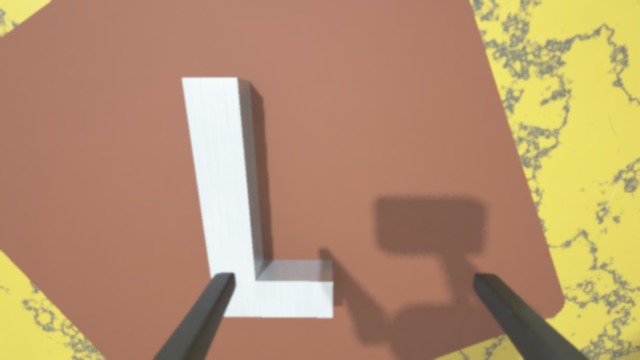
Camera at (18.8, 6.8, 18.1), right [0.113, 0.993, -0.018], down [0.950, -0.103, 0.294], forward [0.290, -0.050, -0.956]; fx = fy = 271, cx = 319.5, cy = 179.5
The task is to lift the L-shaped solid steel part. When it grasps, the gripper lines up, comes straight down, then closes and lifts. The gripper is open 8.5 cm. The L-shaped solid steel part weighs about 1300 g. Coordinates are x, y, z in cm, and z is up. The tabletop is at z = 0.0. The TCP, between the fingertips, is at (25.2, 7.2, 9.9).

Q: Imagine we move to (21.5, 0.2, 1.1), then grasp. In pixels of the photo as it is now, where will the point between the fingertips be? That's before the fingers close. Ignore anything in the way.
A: (226, 151)

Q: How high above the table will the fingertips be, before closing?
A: 1.1 cm

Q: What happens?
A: It swings in the fingers, since they grip too far from its center of mass.

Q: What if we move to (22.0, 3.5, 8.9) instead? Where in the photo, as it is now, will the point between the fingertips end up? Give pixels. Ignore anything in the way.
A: (242, 198)

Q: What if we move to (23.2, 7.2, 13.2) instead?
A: (361, 299)
